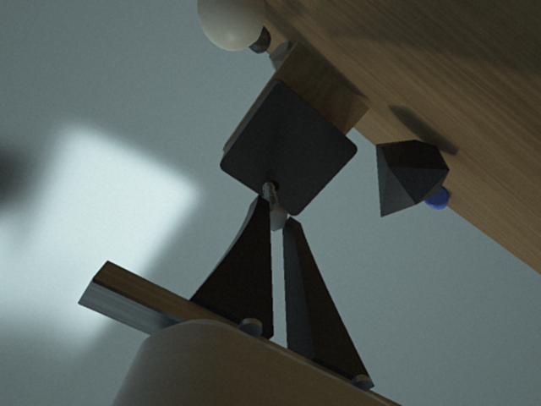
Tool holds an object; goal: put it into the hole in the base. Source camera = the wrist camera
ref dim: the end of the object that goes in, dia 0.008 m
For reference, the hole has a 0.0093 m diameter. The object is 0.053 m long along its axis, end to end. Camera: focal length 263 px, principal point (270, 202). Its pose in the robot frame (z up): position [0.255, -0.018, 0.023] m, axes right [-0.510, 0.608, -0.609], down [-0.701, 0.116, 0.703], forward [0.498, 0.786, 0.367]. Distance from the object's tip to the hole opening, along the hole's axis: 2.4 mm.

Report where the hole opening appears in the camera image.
(272, 186)

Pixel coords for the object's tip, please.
(268, 187)

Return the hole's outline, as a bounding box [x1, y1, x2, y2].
[266, 180, 279, 192]

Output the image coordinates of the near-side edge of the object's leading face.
(268, 181)

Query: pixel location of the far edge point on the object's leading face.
(268, 192)

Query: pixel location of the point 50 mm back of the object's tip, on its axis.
(274, 218)

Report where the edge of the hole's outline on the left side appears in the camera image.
(266, 186)

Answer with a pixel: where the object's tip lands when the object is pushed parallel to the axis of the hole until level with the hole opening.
(268, 185)

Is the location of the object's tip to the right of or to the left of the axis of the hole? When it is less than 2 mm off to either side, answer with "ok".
Left

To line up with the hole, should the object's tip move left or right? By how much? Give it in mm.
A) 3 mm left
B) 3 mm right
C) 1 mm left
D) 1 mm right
B

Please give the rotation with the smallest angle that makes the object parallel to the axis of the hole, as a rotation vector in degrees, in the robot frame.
[-4, 5, -3]

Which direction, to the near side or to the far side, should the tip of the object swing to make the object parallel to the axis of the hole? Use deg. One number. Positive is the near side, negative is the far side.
7

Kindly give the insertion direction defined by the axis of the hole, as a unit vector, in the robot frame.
[0.79, 0.61, 0.00]

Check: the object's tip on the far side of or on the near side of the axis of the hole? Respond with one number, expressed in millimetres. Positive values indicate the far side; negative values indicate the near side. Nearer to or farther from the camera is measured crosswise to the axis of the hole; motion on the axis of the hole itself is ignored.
-1
